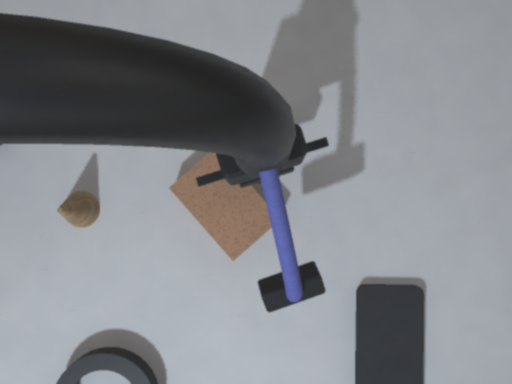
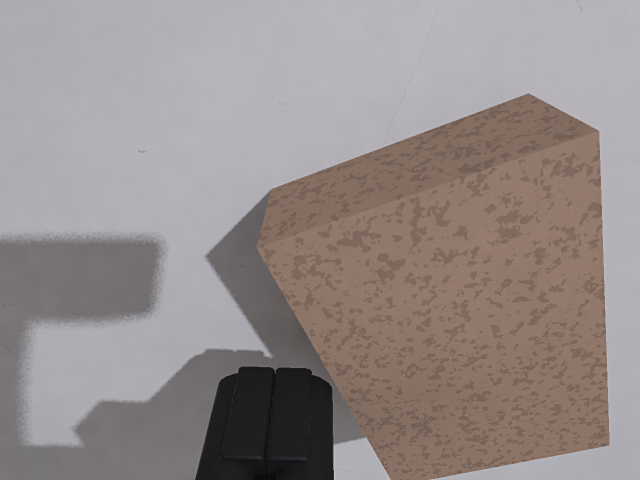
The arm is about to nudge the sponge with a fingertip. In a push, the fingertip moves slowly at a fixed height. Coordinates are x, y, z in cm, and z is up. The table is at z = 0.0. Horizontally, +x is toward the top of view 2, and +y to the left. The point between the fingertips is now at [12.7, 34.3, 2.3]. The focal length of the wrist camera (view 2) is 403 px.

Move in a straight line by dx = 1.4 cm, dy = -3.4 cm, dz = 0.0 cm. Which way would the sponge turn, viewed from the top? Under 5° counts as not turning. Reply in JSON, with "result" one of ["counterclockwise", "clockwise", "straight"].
{"result": "straight"}

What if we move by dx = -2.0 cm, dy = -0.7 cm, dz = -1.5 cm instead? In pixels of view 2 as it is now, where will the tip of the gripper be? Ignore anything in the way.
[302, 394]

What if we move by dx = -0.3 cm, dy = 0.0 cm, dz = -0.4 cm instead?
[278, 387]

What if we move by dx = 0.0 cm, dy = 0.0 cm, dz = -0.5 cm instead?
[278, 379]
